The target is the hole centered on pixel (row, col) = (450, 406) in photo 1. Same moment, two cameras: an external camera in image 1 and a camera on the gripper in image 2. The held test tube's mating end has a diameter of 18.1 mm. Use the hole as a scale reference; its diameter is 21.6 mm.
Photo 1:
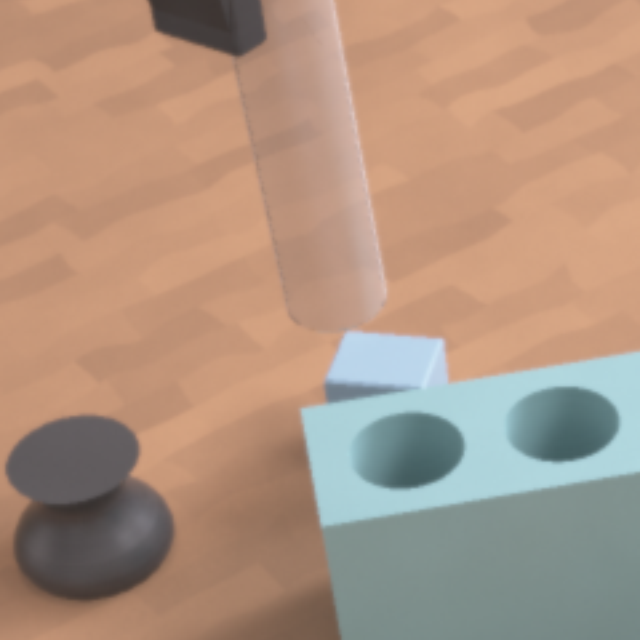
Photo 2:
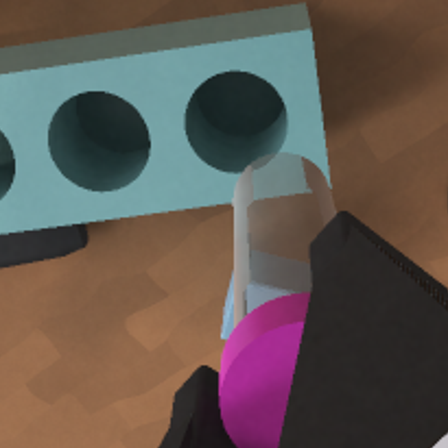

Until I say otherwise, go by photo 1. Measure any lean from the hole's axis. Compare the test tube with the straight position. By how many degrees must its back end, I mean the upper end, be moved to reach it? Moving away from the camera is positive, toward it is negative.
-2°
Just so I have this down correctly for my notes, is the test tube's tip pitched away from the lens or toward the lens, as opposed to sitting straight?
Toward
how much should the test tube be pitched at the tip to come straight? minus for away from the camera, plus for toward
-2°
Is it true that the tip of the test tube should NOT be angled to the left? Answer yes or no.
no
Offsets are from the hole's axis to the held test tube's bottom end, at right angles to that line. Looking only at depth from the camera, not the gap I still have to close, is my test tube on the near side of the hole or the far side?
It's on the far side.
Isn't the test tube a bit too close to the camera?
No
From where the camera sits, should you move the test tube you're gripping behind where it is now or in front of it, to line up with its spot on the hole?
In front
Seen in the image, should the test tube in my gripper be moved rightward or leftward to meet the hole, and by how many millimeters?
Rightward, 9 mm
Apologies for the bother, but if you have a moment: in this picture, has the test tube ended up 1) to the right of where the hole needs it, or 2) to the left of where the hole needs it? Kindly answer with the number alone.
2
